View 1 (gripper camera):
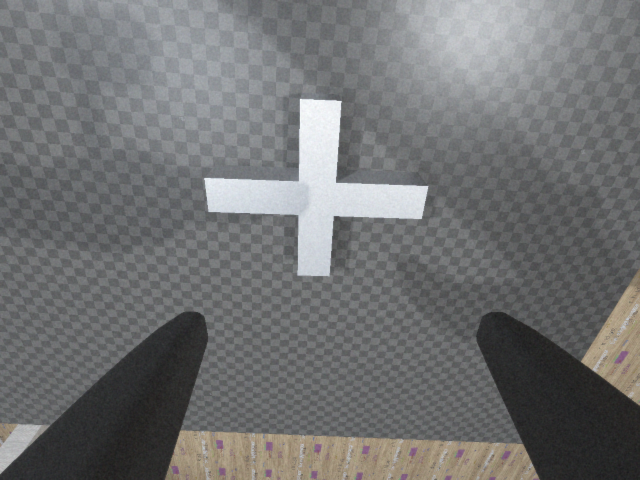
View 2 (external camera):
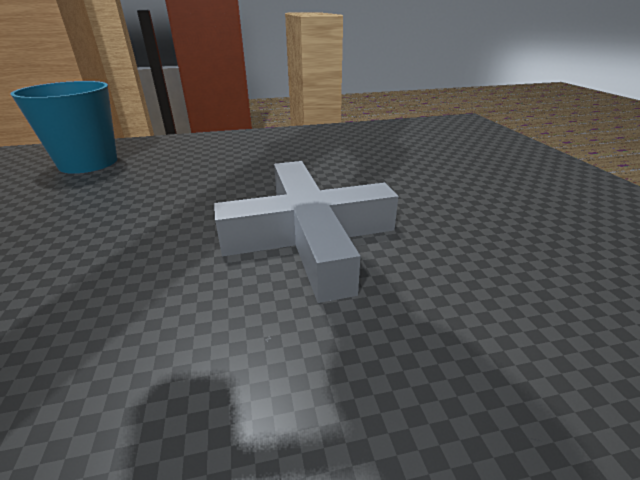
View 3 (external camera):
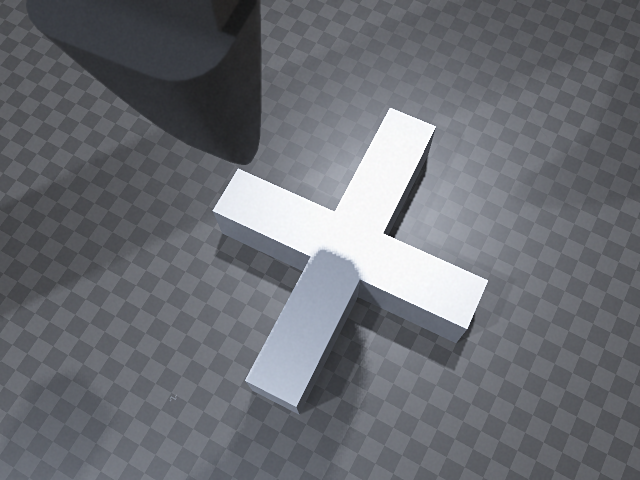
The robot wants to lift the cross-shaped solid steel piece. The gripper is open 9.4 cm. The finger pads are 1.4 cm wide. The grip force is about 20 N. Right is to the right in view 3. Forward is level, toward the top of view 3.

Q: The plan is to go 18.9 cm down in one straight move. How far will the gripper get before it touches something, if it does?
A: About 15.8 cm
